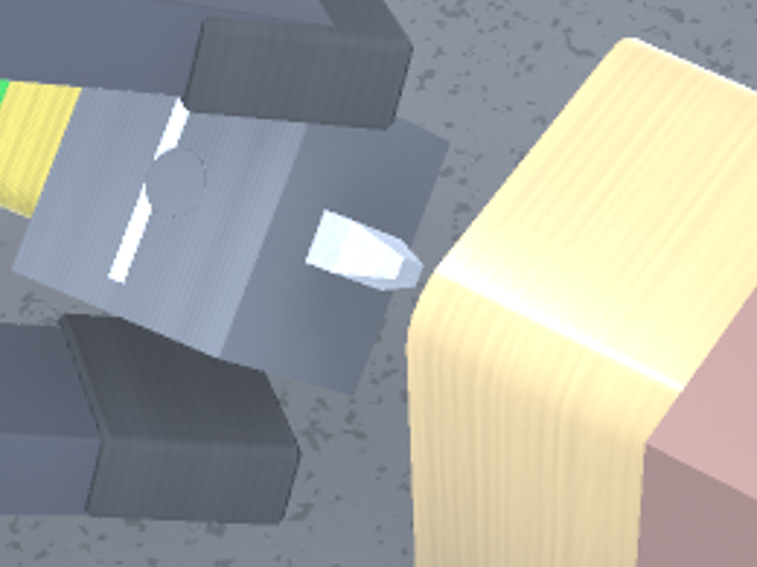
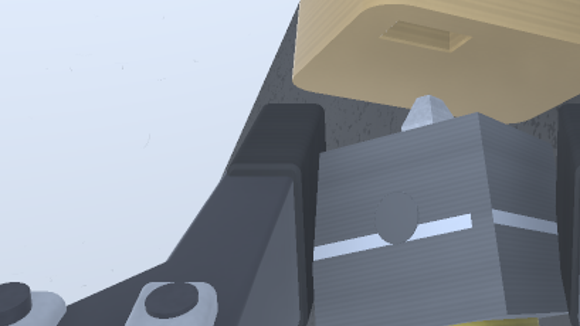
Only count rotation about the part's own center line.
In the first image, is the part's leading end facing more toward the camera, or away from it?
Toward

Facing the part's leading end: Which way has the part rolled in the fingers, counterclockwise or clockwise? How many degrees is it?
Clockwise, 26.0°

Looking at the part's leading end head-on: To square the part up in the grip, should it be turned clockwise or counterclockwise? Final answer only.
Counterclockwise
